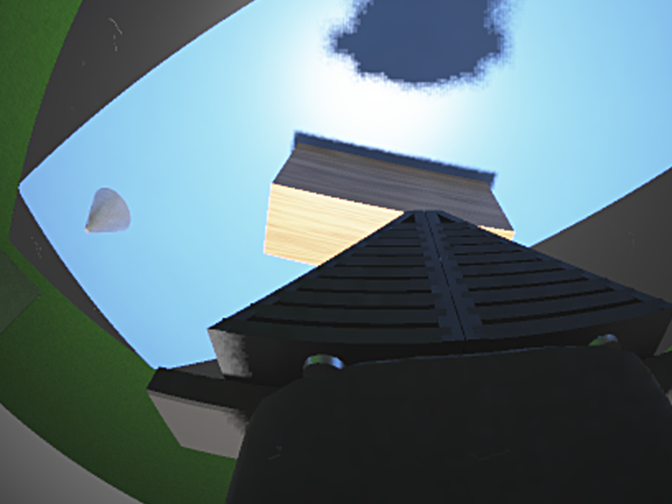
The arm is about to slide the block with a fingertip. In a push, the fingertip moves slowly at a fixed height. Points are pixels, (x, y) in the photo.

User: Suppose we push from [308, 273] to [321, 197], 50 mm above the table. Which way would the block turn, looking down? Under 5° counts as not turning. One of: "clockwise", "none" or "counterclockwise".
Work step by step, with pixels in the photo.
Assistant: In the photo, it goes mostly up.
The center of mass is at [387, 216]. Projected to the push's height, it's at [387, 229].
The push's line passes left of the center of mass.
Pushing up, left of the center of mass, turns it clockwise.
Answer: clockwise
